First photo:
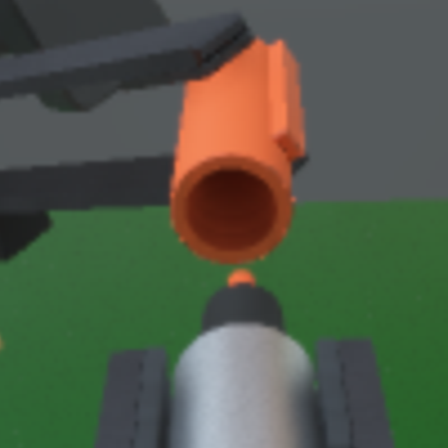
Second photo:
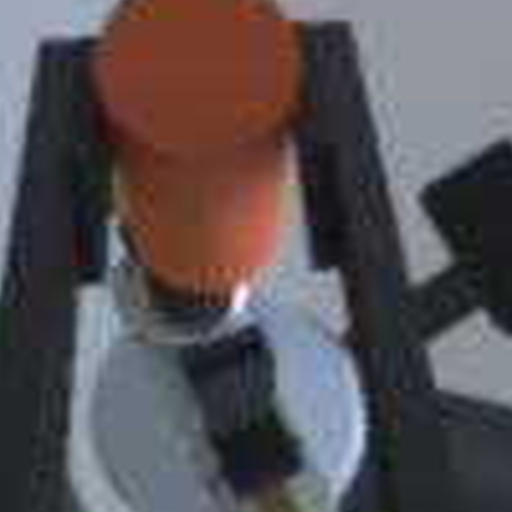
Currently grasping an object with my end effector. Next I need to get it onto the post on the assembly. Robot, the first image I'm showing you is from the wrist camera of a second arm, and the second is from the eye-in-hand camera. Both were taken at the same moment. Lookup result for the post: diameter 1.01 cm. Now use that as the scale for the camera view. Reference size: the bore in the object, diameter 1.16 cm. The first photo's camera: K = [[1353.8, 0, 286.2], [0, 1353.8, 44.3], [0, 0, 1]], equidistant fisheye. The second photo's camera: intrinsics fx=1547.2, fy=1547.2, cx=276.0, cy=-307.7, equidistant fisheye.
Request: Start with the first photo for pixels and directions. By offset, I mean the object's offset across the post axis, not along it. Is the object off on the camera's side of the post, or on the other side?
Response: the camera's side
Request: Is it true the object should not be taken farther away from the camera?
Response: No
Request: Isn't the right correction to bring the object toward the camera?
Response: No
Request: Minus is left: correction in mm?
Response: 1.2 mm
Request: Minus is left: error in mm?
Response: -1.2 mm
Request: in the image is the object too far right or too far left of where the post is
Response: too far left
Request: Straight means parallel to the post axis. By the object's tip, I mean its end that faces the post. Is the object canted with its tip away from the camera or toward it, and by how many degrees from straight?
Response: Tip away from the camera, 2.0°
